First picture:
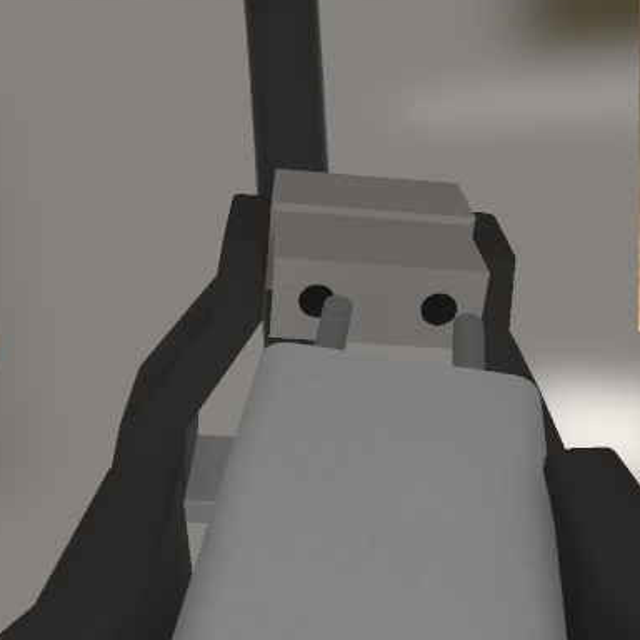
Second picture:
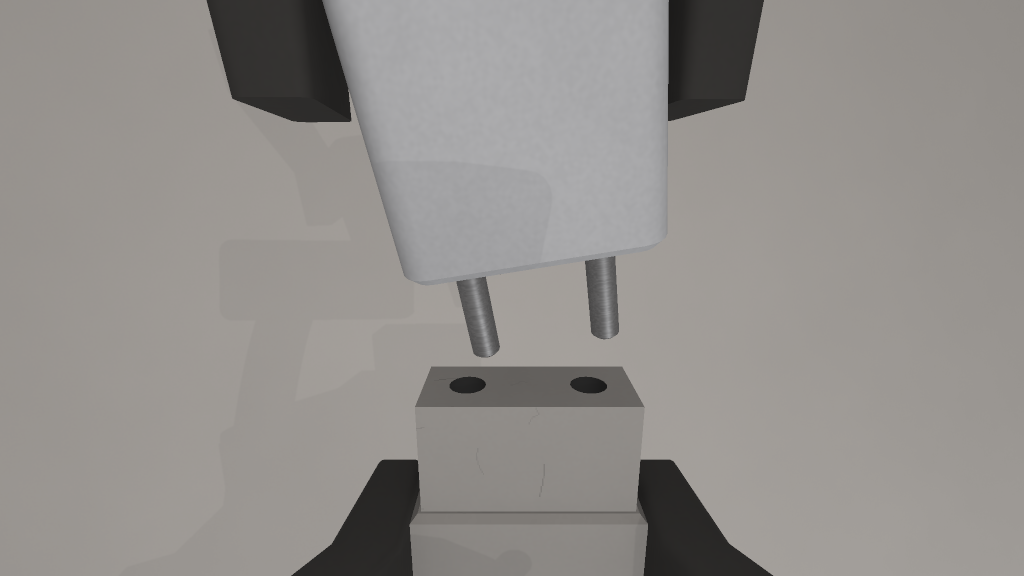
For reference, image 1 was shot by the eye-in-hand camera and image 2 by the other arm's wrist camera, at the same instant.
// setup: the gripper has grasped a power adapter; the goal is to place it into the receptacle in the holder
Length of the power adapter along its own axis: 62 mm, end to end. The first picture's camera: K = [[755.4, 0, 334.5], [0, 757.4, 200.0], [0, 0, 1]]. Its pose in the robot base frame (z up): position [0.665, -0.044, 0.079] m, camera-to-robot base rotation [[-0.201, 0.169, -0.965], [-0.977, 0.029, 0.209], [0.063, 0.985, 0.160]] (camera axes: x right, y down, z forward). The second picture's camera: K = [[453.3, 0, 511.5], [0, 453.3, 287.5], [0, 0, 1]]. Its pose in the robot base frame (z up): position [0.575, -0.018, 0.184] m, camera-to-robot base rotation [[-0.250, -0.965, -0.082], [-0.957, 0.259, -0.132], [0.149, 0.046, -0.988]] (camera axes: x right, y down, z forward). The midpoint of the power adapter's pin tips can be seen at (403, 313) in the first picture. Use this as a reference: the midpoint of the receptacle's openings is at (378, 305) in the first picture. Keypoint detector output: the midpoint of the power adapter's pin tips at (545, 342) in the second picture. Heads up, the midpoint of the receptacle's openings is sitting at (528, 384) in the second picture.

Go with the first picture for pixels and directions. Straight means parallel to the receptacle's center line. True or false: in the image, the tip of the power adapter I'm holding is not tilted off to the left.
True

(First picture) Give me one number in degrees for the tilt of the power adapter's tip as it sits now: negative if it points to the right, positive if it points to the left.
-12°

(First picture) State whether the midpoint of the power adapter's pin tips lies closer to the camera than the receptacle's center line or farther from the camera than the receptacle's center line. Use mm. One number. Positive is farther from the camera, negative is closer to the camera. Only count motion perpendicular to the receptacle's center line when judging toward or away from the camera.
-1.5

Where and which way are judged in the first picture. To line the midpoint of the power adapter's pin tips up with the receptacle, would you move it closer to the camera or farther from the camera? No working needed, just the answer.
Farther

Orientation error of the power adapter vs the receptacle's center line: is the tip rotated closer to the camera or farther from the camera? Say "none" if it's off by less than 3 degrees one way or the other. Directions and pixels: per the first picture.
Closer

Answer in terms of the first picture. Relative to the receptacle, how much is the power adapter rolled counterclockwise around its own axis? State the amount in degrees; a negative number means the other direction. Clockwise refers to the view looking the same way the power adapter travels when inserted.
1

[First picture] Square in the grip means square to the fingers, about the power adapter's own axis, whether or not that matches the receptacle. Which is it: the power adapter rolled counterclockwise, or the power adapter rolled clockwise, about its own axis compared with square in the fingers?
Clockwise
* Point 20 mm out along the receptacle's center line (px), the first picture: (391, 380)
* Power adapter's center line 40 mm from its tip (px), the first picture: (376, 574)
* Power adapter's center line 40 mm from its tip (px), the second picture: (505, 65)
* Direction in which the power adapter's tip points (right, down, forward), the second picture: [0.15, 0.87, 0.46]
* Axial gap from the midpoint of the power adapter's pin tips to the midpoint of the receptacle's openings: 6.2 mm
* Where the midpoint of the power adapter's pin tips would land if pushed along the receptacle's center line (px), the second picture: (545, 378)
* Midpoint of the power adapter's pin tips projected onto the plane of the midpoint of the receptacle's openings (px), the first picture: (398, 292)
